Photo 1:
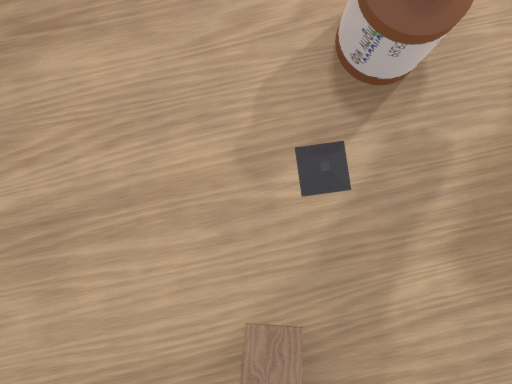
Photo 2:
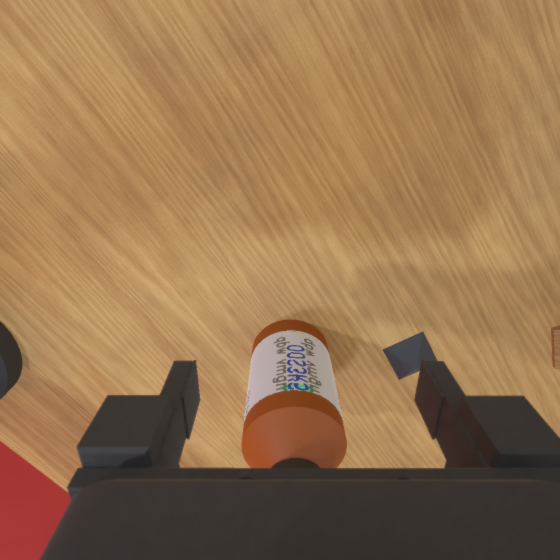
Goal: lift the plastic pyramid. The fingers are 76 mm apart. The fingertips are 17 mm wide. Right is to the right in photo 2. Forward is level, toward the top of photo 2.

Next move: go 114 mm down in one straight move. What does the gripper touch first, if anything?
Nothing
